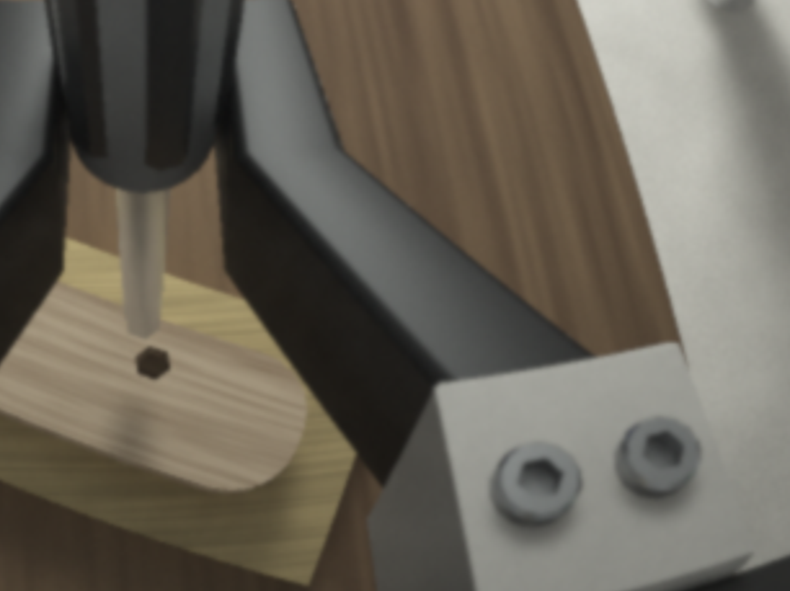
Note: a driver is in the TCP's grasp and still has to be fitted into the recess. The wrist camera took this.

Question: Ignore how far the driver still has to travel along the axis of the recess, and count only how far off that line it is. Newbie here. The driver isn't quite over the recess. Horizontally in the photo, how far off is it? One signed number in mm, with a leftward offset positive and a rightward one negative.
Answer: +1.6 mm
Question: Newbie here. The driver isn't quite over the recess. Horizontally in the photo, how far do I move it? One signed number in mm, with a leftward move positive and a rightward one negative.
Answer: -1.6 mm
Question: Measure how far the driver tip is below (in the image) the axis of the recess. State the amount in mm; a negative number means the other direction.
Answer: -4.9
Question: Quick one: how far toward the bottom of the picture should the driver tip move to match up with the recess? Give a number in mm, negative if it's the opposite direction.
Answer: 4.9
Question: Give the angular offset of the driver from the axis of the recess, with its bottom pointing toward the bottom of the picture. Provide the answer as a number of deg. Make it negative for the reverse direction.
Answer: 1.3
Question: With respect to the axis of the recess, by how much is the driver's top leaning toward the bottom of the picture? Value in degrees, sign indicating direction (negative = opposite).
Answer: -1.3
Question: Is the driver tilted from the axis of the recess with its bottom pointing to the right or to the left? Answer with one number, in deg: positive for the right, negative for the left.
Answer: -0.4
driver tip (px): x=142, y=323
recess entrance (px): x=152, y=363
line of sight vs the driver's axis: 14.0 degrees
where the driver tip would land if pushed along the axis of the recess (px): x=142, y=336
